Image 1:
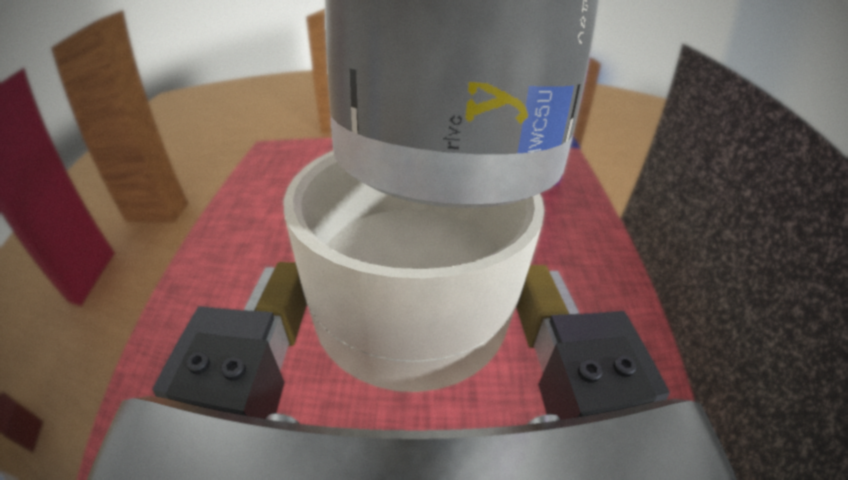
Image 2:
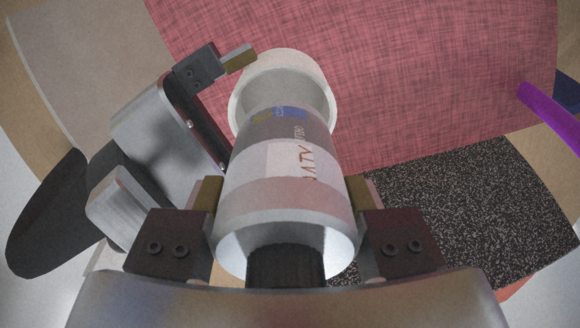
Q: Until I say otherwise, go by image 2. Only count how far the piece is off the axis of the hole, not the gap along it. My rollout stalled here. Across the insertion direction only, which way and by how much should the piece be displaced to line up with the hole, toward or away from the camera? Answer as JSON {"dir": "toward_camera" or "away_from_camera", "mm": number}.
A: {"dir": "toward_camera", "mm": 6.9}

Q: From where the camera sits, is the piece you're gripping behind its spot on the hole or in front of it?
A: Behind

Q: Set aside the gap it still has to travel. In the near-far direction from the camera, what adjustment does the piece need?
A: Move it nearer the camera.

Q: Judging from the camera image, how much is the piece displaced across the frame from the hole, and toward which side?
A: 0.7 mm toward the right

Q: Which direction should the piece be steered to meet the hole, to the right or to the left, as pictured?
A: It should be steered to the left.

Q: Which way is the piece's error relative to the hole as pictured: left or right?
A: Right
